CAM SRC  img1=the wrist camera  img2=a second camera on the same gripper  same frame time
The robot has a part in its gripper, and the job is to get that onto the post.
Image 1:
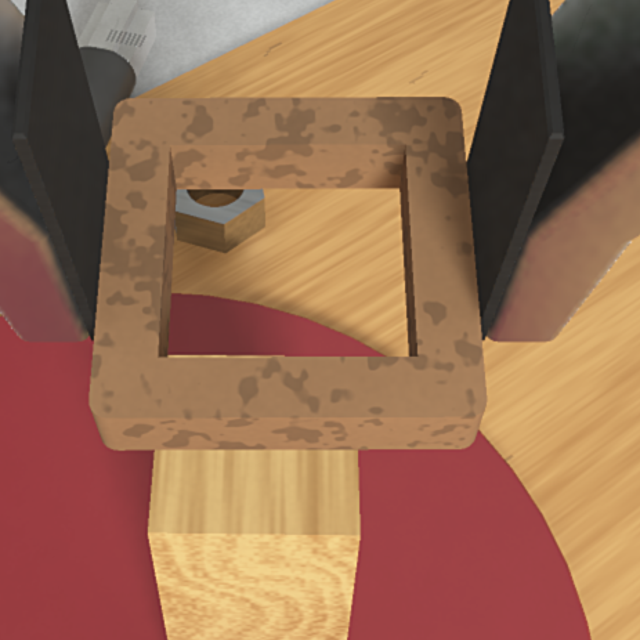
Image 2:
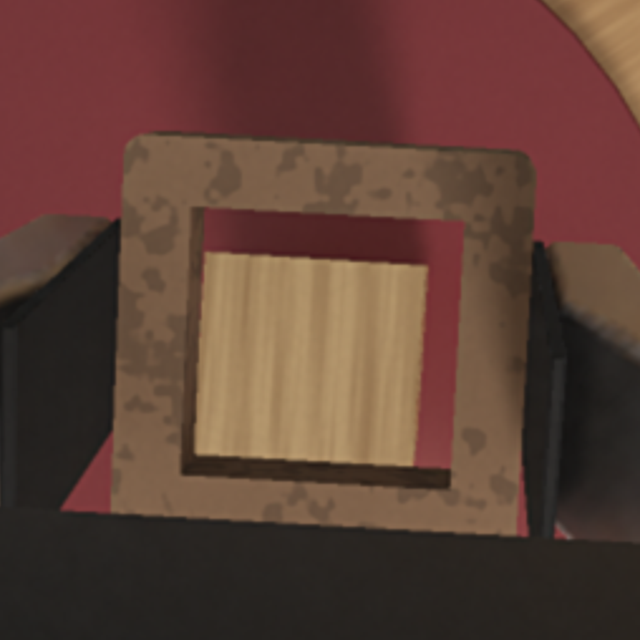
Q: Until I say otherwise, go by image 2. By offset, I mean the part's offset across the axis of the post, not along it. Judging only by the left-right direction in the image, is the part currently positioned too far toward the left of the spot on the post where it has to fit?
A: No
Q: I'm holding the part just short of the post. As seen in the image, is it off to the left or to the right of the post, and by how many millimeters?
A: To the right, 3.3 mm
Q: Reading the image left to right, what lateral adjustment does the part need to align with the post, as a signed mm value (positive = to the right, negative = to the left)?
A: -3.3 mm
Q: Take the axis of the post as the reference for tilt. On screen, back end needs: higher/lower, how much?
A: Higher, 7°
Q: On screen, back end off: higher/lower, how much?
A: Lower, 7°
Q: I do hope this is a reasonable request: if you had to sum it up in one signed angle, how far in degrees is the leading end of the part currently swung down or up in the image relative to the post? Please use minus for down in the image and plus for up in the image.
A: +7°
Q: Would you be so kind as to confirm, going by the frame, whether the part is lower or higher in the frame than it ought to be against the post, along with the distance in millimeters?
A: Higher, 4.2 mm
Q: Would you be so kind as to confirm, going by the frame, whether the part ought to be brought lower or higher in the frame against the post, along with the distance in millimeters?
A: Lower, 4.2 mm
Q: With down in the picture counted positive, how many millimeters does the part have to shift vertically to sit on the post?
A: 4.2 mm
